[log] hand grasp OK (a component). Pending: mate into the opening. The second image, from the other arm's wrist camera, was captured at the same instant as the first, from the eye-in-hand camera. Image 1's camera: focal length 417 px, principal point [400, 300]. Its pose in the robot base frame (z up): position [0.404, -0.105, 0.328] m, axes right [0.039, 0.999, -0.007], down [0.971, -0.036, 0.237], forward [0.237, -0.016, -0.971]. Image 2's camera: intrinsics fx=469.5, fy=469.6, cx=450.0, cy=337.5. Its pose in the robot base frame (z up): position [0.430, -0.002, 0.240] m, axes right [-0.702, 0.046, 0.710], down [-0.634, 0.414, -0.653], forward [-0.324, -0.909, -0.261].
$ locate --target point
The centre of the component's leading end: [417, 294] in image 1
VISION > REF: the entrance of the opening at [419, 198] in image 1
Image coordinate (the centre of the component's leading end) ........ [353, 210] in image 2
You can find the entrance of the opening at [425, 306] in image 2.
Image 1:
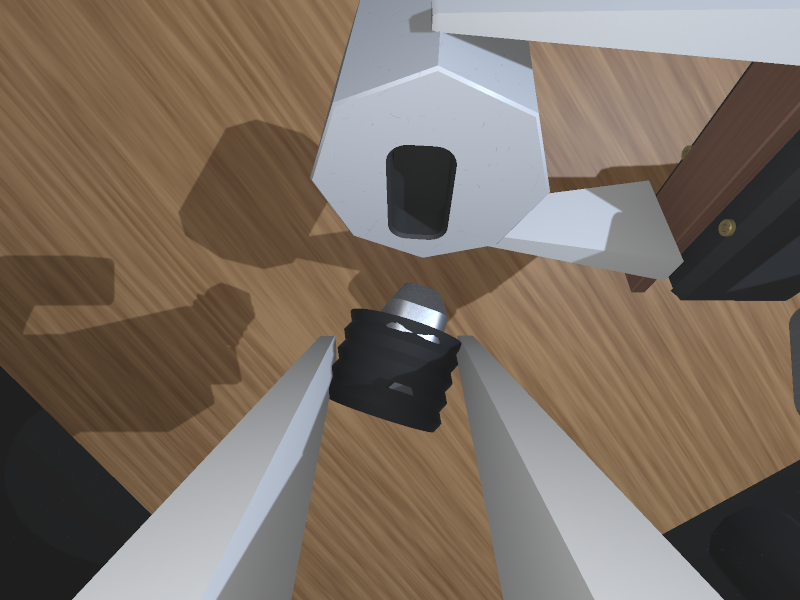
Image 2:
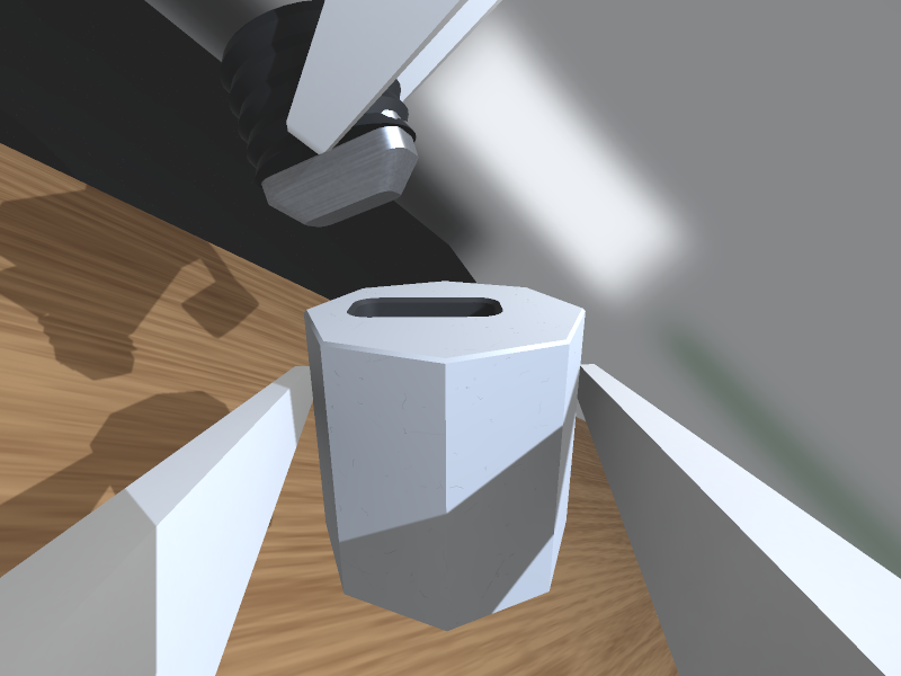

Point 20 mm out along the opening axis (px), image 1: [414, 258]
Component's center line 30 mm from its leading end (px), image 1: [382, 403]
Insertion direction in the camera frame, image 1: [0.08, -0.86, 0.51]
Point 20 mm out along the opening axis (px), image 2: [423, 214]
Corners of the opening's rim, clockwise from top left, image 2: [360, 298], [493, 298], [500, 315], [347, 316]
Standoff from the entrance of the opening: 21.1 mm
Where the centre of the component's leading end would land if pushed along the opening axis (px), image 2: [359, 308]
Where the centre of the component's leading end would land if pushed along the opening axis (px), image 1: [421, 234]
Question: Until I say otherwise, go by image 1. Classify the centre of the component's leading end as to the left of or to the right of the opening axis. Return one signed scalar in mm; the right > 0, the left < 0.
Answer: 1.4
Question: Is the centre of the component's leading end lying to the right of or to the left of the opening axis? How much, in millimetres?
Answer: Right, 1.4 mm
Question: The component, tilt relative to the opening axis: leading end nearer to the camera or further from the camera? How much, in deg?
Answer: Nearer, 17.9°
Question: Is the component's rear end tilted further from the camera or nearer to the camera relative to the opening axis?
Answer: Further
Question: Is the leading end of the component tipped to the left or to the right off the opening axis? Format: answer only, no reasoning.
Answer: Right
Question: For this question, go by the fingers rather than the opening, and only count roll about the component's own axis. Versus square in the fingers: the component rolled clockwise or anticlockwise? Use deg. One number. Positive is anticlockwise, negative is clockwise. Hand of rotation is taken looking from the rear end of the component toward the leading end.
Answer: -9.1
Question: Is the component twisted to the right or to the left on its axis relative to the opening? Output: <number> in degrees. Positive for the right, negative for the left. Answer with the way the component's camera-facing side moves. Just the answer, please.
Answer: 13.1
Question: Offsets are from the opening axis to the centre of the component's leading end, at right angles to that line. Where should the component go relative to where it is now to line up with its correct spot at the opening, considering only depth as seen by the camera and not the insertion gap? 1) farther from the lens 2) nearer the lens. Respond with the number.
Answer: 2
